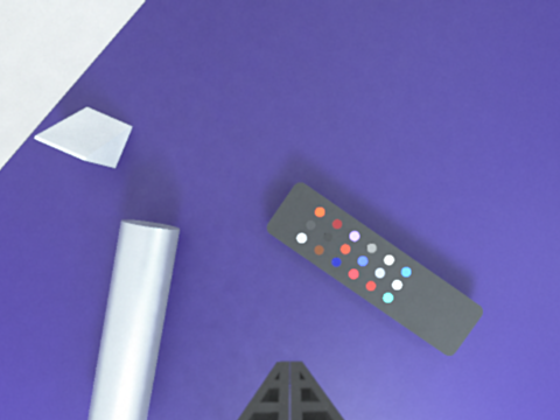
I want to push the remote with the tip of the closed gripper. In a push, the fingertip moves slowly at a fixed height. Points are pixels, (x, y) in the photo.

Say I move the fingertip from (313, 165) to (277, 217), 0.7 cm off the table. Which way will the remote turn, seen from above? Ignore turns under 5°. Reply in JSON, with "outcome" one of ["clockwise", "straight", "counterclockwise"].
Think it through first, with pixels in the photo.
In the photo, it goes mostly down.
The center of mass is at (372, 268).
The push's line passes left of the center of mass.
Pushing down, left of the center of mass, turns it counterclockwise.
Answer: {"outcome": "counterclockwise"}
